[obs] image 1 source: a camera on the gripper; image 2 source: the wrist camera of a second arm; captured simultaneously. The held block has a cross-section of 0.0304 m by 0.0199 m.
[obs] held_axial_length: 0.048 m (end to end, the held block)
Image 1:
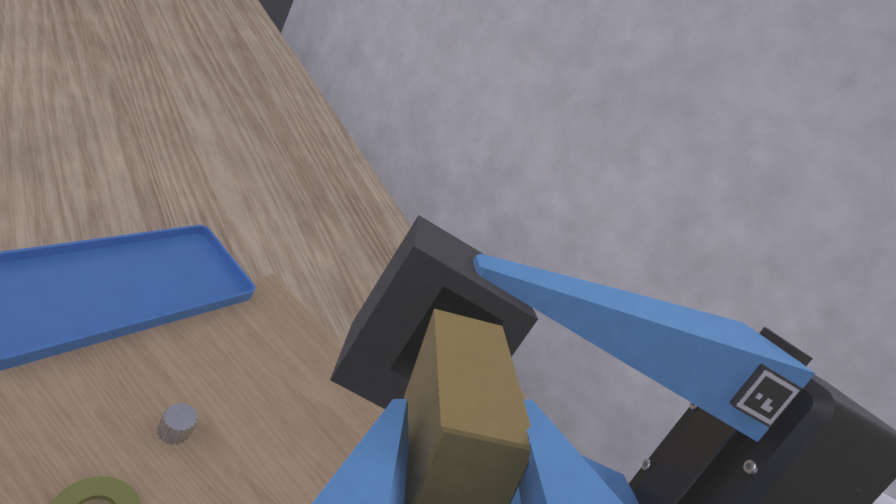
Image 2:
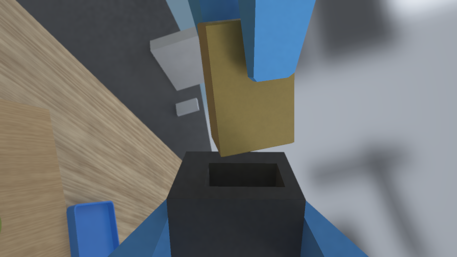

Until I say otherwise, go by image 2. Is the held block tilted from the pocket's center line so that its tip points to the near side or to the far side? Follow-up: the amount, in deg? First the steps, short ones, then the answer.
If it were straight, the held block would be seen about 70° from end-on
It's seen about 64° from end-on
Its tail end leans 70 - 64 = 6° to the near side, so its tip points to the far side
Answer: far side, 6°

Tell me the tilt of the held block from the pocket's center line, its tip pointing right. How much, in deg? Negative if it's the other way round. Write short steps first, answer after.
Tip at (250, 140)
30 mm back along its center line: (246, 70)
If it were straight, that would be at (252, 69)
The difference has a component of 6.6 px left
At about 2.58 px/mm, that's 6.6 / 2.58 = 2.6 mm
Its tail end leans asin(2.6 / 30) = 5° that way, so its tip points right
Answer: +5

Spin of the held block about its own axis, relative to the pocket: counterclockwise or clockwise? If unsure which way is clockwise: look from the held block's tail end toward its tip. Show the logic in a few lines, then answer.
Across its tip, its midline runs from (217, 147) to (282, 134)
Matched to the pocket, that would run from (216, 143) to (285, 137)
So it's rolled about 15° counterclockwise
Answer: counterclockwise

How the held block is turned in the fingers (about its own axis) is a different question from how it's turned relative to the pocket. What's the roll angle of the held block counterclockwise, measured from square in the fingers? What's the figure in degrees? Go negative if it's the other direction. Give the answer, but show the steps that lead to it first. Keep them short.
Across its tip, its midline runs from (217, 147) to (282, 134)
Square in the fingers, that would run from (221, 151) to (277, 131)
So it's rolled about 18° clockwise
Answer: -18
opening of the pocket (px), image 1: (446, 345)
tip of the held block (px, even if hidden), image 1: (451, 361)
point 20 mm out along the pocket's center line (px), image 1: (447, 376)
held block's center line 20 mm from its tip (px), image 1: (456, 406)
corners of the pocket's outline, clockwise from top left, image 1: (443, 286), (504, 321), (448, 401), (389, 369)
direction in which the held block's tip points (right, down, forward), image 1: [-0.05, -0.38, 0.92]
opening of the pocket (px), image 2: (243, 173)
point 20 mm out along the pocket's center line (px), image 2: (244, 131)
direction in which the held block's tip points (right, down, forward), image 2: [0.09, 0.92, 0.39]
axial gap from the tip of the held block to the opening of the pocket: 15.7 mm
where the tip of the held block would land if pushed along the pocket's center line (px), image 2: (249, 173)
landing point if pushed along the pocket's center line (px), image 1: (450, 338)

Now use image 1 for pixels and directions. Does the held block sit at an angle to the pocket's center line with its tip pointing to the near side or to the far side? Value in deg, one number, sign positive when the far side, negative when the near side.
-7

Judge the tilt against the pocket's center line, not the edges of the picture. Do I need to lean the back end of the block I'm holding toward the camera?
Yes.

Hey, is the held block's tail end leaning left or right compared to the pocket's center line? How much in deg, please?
right, 1°
